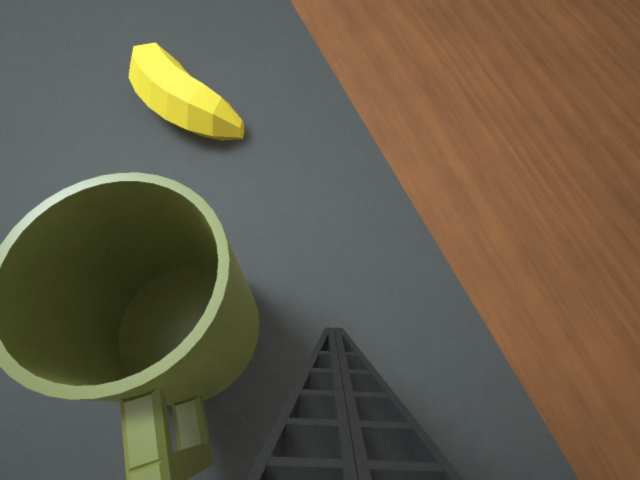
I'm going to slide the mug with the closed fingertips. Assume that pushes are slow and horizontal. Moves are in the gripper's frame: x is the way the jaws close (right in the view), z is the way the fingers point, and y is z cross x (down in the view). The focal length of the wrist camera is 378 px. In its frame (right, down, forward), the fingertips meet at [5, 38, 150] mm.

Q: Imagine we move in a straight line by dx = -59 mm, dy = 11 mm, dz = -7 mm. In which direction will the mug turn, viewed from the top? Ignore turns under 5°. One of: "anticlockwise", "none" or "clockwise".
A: clockwise
